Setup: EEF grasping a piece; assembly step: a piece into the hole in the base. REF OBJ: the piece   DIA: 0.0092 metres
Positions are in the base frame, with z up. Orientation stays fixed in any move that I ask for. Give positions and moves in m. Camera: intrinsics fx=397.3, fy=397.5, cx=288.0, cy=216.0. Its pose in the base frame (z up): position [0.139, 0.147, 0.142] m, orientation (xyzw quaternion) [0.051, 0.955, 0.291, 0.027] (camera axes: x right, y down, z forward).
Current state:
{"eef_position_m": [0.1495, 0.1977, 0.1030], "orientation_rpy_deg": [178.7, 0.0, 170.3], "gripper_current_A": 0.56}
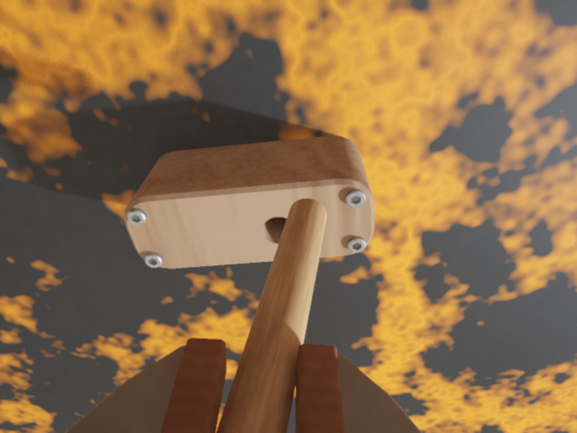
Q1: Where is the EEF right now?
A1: [0.1495, 0.1977, 0.1030]
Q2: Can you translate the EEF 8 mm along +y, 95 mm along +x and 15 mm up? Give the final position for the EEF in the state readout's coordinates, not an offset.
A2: [0.2445, 0.2057, 0.1180]
